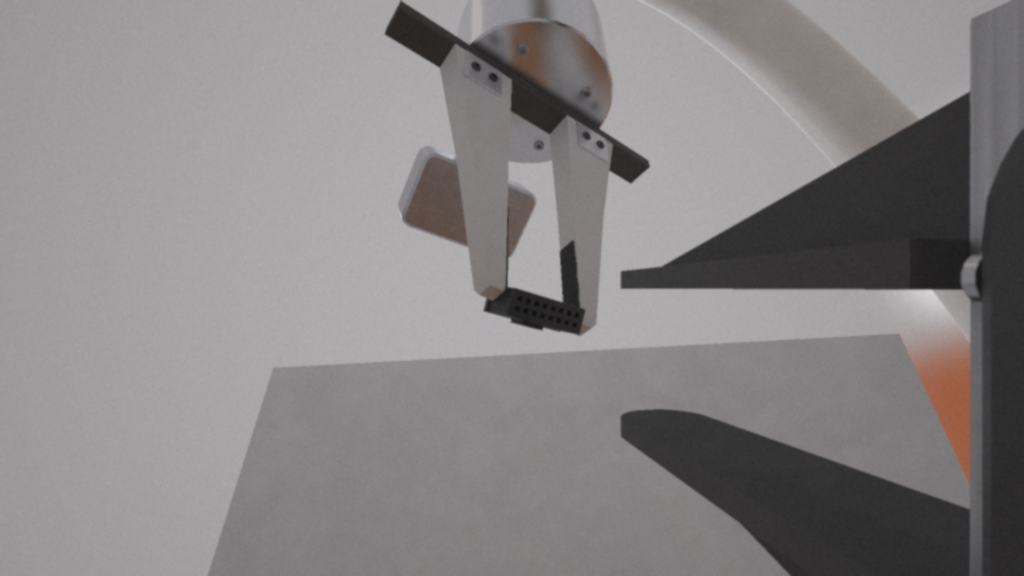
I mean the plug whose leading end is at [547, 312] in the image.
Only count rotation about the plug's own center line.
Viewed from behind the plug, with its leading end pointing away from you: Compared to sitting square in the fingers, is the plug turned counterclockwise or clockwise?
Clockwise

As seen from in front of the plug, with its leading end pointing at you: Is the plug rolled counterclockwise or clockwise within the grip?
Counterclockwise
